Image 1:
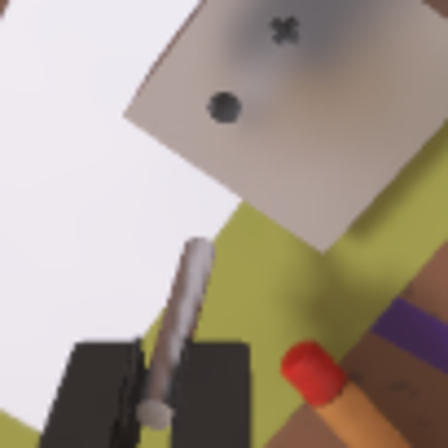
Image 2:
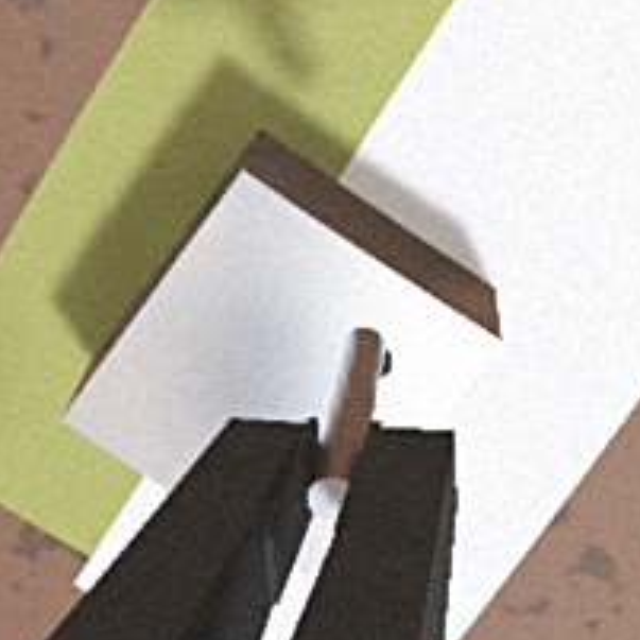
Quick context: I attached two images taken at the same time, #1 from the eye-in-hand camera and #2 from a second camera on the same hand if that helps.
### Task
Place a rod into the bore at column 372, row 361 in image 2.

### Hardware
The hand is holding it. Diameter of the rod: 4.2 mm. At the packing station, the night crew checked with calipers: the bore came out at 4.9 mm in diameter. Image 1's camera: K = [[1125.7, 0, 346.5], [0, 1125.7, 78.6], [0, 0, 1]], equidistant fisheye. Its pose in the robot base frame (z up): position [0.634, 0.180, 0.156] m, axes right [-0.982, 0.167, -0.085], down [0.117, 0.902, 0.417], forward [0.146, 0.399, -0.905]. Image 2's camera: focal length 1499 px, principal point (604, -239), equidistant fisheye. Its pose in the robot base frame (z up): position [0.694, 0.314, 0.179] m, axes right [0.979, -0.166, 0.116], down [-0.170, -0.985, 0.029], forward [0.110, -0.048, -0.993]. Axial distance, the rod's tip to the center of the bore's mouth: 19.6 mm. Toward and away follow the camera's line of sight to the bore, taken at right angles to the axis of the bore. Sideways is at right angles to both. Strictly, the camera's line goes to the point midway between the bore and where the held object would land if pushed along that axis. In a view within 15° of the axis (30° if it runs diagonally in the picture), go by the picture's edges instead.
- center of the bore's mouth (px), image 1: (224, 108)
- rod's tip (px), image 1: (199, 250)
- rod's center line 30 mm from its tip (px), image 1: (158, 403)
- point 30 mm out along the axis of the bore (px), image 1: (178, 221)
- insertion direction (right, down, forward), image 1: [0.09, -0.42, 0.91]
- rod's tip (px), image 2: (364, 345)
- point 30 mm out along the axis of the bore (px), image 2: (364, 486)
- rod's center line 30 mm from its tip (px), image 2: (336, 488)
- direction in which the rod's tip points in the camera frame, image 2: [-0.07, -0.03, 1.00]
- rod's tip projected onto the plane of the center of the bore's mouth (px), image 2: (370, 275)
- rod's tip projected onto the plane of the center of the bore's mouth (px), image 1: (226, 175)
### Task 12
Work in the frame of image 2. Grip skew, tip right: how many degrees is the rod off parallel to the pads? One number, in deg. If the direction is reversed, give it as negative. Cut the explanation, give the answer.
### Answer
-4
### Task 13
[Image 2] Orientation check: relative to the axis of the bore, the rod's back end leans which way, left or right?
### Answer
left
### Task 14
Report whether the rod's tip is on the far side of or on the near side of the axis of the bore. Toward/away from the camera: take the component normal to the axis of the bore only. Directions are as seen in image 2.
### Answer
near side
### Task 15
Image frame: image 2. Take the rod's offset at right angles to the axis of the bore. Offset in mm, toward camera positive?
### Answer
10.7 mm
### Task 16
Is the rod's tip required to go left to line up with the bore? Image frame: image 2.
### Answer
no
